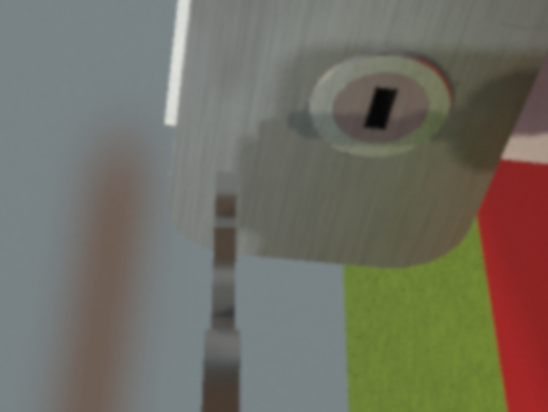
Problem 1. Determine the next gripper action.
Tilt the held key's rear end 5 deg towards the camera, pivoting on its tip. Twist it 6 deg clockwise, as seen from its rear end. Shift the held key 21.1 mm right and 2.1 mm towards the camera. Then slide it straight in.
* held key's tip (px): (226,176)
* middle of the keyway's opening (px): (380,108)
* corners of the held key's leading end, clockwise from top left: (216,171), (236,171), (236,182), (216,181)
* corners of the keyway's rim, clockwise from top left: (375,86), (398,88), (385,130), (362,127)
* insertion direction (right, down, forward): [0.01, -0.60, 0.80]
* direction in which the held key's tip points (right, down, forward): [0.00, -0.67, 0.75]
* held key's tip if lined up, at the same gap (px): (388,157)
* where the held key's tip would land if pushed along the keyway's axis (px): (228,128)
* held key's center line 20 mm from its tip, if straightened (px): (221,309)
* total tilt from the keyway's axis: 5 deg
